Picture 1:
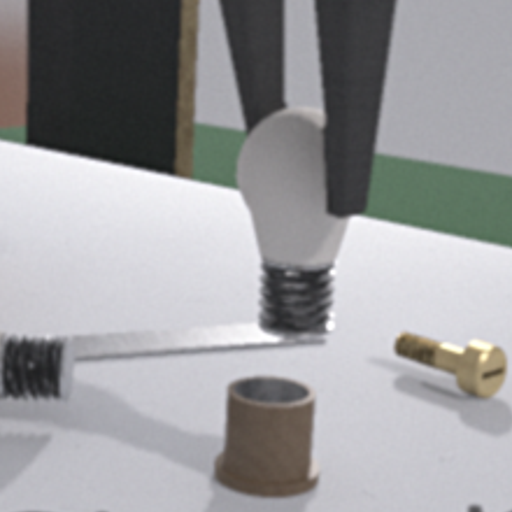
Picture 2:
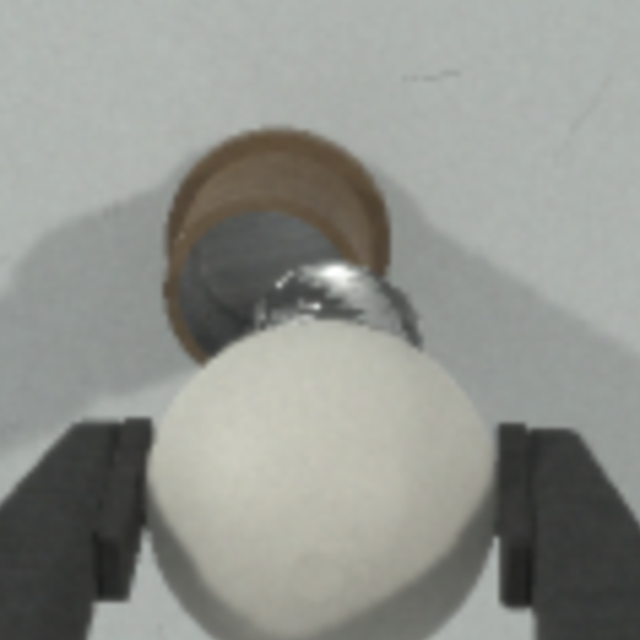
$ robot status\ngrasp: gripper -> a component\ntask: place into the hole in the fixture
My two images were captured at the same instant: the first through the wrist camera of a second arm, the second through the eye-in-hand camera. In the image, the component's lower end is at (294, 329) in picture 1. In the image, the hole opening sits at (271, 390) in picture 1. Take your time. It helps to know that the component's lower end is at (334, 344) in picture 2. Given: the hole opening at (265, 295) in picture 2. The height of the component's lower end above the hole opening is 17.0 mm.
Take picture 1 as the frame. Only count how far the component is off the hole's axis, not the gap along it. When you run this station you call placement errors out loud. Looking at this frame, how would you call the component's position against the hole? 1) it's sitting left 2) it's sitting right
2

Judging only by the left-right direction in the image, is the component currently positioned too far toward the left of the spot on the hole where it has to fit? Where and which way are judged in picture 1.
No

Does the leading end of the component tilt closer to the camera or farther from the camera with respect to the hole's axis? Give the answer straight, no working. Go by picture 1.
farther

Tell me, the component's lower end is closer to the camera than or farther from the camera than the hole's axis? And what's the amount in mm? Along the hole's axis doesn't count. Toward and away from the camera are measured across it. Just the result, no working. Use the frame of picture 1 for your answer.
7 mm closer

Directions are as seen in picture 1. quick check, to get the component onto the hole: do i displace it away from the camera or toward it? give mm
away from the camera, 7 mm
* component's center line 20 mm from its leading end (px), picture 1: (298, 241)
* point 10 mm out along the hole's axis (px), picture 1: (273, 348)
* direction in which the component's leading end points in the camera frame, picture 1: [-0.03, 0.96, 0.26]
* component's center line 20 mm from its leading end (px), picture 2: (328, 425)
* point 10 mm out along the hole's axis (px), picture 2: (256, 326)
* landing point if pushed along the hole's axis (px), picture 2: (343, 289)
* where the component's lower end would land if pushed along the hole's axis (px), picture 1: (289, 401)

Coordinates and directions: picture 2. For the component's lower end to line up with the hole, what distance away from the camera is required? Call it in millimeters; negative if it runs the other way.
+2

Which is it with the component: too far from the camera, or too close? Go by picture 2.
Too close to the camera, 2 mm.

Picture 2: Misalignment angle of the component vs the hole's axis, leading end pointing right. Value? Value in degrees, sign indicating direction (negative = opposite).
-1

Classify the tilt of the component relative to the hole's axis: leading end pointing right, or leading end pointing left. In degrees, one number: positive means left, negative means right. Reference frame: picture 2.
+1
